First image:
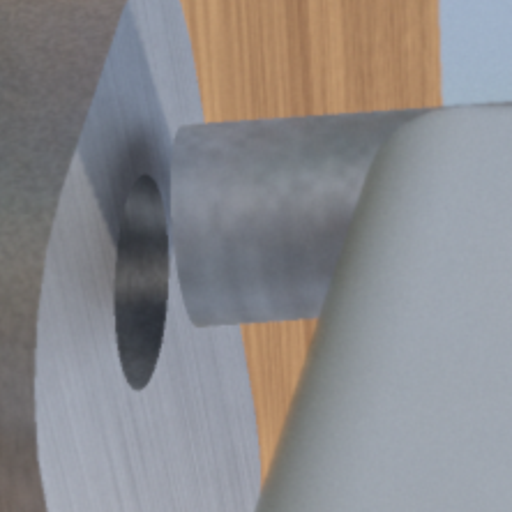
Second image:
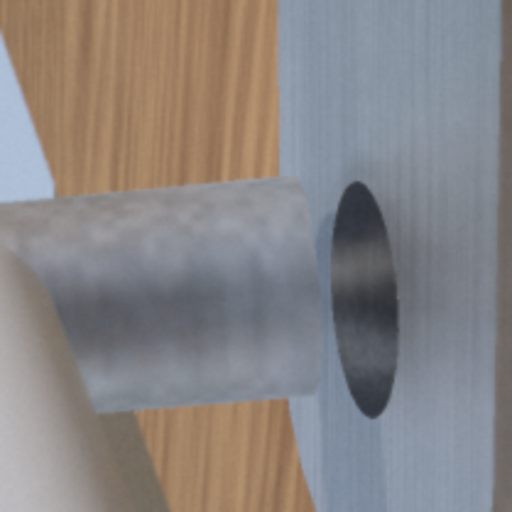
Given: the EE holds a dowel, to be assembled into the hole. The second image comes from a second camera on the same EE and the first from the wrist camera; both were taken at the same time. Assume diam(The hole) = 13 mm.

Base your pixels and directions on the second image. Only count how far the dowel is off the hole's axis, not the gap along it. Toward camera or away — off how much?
5 mm away from the camera.
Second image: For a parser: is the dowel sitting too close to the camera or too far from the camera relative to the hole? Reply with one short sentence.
It is too far from the camera.
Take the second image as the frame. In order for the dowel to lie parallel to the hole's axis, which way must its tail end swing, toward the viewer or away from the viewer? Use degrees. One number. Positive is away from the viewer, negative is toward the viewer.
-6
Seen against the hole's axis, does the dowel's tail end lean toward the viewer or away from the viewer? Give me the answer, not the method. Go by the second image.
away
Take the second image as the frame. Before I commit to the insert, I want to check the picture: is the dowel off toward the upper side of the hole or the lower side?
It's off toward the upper side in the picture.
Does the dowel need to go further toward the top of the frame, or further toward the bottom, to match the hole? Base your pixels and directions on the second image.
Further toward the bottom
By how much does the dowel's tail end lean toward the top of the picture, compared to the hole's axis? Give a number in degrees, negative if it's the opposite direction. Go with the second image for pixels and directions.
-1
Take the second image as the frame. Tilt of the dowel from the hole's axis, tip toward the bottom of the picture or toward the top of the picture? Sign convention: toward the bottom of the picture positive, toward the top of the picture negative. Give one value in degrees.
-1
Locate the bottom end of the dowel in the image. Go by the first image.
(191, 226)
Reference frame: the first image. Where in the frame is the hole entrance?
(142, 282)
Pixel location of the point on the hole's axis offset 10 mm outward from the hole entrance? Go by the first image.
(310, 287)
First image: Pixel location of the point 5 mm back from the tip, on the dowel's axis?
(273, 220)
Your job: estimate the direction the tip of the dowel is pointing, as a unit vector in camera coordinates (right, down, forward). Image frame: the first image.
[-1.00, 0.07, -0.07]
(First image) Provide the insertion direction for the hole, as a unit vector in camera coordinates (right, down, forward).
[-1.00, -0.03, -0.02]
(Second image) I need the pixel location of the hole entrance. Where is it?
(363, 300)
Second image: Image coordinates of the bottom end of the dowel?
(302, 285)
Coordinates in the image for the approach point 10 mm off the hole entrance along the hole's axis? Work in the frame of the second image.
(178, 313)
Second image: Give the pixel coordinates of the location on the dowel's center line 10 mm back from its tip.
(121, 301)
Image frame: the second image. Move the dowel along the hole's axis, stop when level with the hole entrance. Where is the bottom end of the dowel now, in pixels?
(338, 282)
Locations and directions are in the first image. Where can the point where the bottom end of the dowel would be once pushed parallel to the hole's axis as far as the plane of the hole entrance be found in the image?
(158, 225)
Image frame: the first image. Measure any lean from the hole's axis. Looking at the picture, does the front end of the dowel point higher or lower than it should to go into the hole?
lower
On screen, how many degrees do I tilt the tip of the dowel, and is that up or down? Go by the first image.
6°, up
